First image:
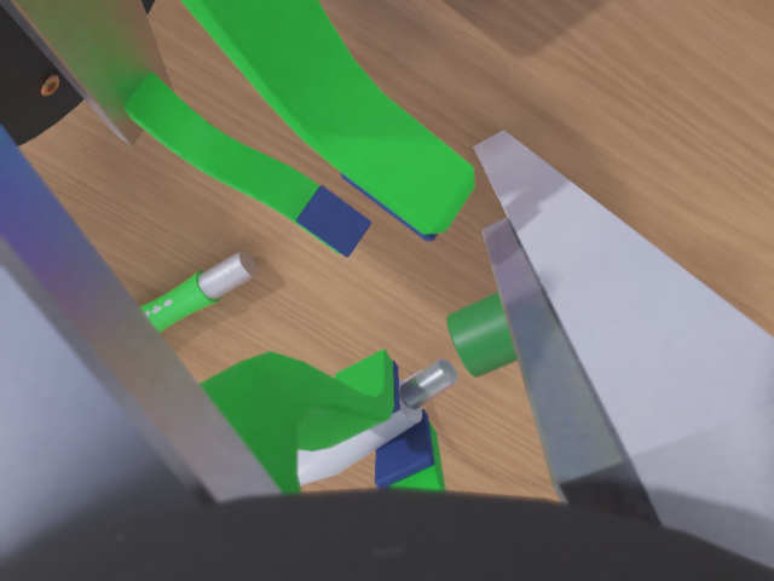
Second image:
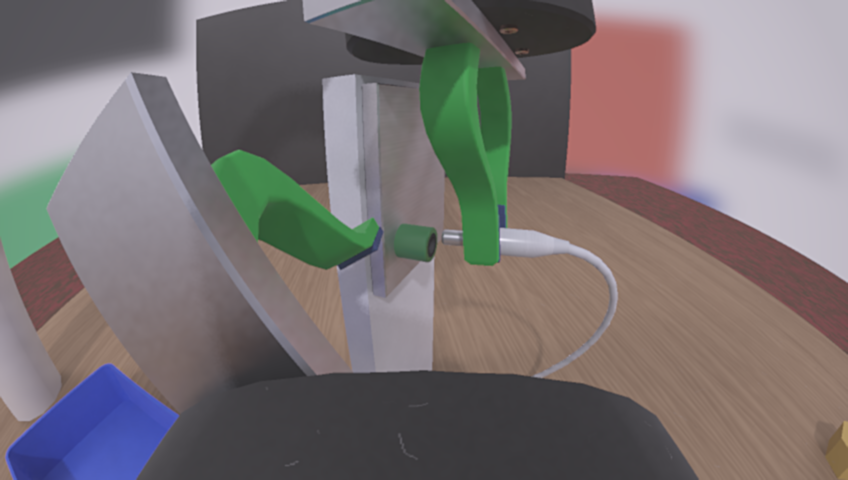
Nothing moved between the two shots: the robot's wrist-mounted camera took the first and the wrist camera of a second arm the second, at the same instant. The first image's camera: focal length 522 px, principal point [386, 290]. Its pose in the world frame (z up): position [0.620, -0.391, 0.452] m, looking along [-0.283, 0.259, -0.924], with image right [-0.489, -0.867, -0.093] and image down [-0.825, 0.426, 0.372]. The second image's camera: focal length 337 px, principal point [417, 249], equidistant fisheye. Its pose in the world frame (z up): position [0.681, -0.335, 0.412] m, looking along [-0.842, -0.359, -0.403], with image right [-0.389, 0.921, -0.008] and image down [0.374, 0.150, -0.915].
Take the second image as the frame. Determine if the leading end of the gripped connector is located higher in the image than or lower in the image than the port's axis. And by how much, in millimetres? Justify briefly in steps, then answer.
Leading end at [442, 236], port at [432, 245]
Gap along the axis ≈ 3.1 mm
Pushed straight in, it lands at [434, 235]
Its miss has a component of 9.6 px toward the top of the picture
Scale that way ≈ 2.79 px/mm
Offset = 9.6 / 2.79 = 3.4 mm
=> Higher, 3.4 mm
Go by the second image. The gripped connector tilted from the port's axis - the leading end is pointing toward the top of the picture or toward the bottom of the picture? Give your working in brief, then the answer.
Leading end at [442, 236]
30 mm back along its center line: [525, 243]
If it were straight, that would be at [526, 249]
The difference has a component of 6.1 px toward the top of the picture
At about 2.91 px/mm, that's 6.1 / 2.91 = 2.1 mm
Its tail end leans asin(2.1 / 30) = 4° that way, so its leading end points toward the bottom of the picture
=> Down
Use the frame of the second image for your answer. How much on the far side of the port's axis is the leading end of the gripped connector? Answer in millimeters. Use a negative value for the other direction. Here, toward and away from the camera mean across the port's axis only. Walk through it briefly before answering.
The second image: leading end at [442, 236], port at [432, 245]
The first image: leading end at [451, 369], port at [461, 346]
Let g be the gap along the axis, d the offset away from the second image's camera, and s the offset downward in the second image
s ≈ -3.5 mm
In the second image it looks 3.1 mm out along the axis: 0.95 g + 0.32 d = 3.1
In the first image it looks 3.0 mm across the axis (down is positive): 0.65 d - 0.76 s = 3.0
Solving: g = 3.1 mm, d = 0.5 mm
=> +0.5
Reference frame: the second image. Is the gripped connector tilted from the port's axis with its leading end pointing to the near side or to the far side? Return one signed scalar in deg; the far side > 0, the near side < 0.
-11
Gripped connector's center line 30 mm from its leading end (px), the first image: [334, 446]
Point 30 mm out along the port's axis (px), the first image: [327, 405]
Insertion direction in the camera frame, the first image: [0.87, -0.43, -0.26]
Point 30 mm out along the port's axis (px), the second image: [515, 258]
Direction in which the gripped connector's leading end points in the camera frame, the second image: [-0.98, -0.08, 0.18]
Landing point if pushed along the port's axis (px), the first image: [466, 362]
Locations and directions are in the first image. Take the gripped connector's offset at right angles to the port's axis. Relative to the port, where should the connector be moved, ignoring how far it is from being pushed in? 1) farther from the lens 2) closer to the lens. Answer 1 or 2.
1
